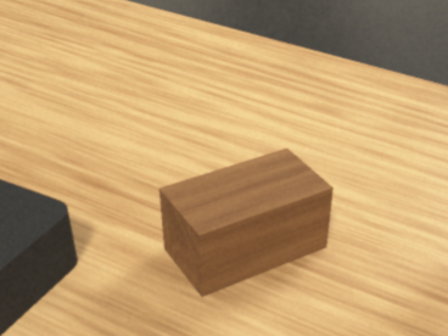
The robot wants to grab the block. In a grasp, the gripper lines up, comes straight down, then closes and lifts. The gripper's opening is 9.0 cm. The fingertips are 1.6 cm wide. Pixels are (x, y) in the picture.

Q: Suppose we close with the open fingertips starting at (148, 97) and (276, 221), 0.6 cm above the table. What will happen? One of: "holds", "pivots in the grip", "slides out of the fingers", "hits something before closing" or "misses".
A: hits something before closing
